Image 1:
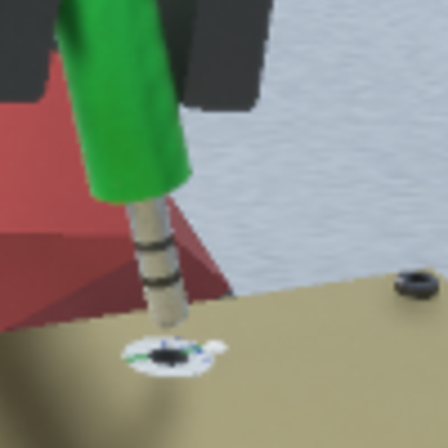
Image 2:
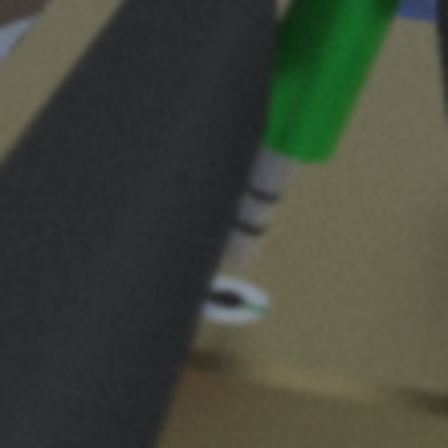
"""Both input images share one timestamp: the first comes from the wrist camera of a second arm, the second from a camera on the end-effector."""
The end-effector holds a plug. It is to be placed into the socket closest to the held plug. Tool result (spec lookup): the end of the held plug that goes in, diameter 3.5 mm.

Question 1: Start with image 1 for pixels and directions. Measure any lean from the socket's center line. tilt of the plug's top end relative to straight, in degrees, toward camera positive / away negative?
+2°

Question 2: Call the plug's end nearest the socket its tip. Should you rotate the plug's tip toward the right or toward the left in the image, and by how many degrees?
Toward the left, 15°
